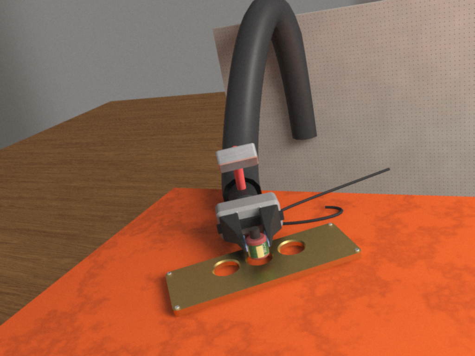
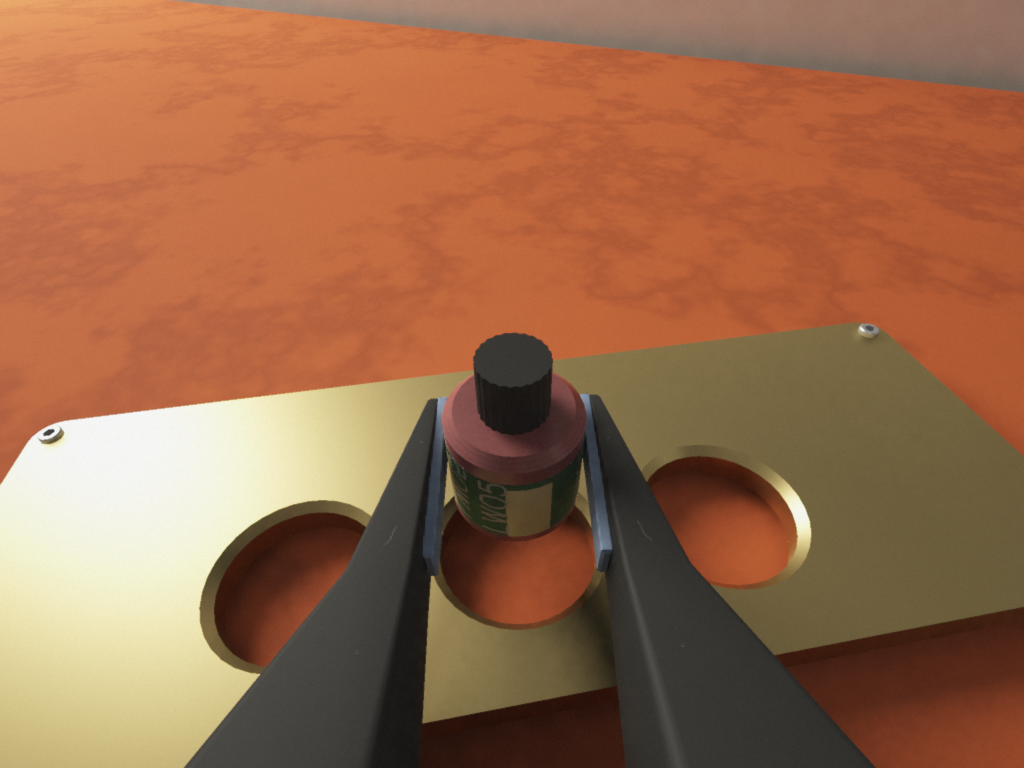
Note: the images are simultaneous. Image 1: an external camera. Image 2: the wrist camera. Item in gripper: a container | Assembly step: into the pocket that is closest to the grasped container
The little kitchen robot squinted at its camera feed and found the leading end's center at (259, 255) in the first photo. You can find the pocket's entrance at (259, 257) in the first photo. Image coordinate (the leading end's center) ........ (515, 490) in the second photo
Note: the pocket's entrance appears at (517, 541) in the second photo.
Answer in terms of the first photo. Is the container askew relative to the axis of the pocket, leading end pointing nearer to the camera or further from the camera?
Nearer
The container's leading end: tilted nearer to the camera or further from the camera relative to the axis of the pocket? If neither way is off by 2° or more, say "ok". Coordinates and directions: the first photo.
Nearer
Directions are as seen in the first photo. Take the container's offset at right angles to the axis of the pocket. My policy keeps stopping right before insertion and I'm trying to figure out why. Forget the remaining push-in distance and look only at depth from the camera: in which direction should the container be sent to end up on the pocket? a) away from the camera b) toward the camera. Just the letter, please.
a
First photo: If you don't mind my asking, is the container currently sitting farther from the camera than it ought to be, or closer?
closer
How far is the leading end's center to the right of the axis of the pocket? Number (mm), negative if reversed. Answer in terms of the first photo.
0
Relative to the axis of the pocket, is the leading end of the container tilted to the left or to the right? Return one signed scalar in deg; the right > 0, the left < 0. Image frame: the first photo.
0
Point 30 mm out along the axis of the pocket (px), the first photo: (255, 237)
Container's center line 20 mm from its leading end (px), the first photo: (256, 241)
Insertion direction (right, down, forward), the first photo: [0.19, 0.91, 0.37]
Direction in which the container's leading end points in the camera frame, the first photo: [0.19, 0.93, 0.32]
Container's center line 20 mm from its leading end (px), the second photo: (514, 431)
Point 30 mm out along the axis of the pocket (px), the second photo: (515, 449)
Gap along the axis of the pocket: 7 mm
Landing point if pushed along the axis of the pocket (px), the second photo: (516, 509)
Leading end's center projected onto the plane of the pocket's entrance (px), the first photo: (260, 260)
